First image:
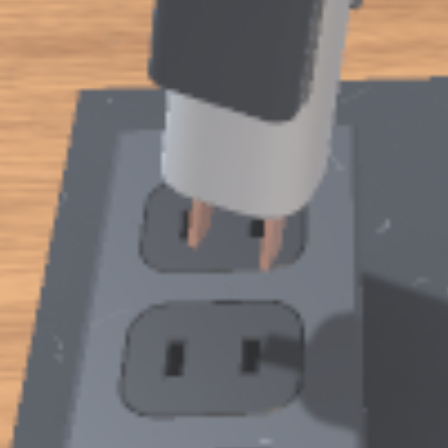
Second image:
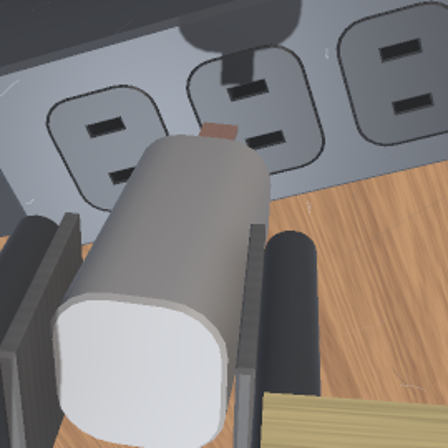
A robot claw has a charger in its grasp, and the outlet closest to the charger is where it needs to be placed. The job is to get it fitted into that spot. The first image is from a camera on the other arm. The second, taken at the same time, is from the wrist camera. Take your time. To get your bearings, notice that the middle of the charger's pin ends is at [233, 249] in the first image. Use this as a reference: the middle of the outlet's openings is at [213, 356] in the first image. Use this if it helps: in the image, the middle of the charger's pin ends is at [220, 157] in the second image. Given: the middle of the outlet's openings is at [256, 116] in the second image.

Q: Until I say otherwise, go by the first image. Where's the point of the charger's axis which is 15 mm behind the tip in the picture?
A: [243, 174]

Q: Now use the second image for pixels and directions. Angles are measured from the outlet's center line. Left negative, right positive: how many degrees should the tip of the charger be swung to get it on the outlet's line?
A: -8°

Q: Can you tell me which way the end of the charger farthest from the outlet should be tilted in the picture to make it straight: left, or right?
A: Right

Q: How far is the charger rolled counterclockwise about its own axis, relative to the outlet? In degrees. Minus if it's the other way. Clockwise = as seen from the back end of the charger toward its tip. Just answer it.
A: -19

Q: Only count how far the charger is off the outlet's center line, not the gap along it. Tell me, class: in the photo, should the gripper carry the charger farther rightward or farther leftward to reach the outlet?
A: It should carry it farther rightward.

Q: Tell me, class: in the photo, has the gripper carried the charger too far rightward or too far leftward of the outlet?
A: It has carried it too far leftward.

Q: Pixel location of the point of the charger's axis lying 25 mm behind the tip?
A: [193, 227]

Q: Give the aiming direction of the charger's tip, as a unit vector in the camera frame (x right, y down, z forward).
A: [0.16, -0.47, 0.87]

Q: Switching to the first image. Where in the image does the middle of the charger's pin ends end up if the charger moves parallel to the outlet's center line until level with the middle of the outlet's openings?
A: [239, 328]

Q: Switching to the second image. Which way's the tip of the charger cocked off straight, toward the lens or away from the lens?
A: Away

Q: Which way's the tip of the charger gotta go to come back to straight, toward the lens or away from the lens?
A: Toward

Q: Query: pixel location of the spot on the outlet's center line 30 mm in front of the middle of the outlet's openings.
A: [256, 204]

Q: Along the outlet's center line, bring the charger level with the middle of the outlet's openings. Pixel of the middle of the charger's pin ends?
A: [223, 106]

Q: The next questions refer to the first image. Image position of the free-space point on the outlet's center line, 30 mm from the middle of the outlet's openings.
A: [203, 222]

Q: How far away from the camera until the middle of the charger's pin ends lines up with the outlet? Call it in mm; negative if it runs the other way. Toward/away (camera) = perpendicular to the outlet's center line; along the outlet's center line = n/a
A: -5.4

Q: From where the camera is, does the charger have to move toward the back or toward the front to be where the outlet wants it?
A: front
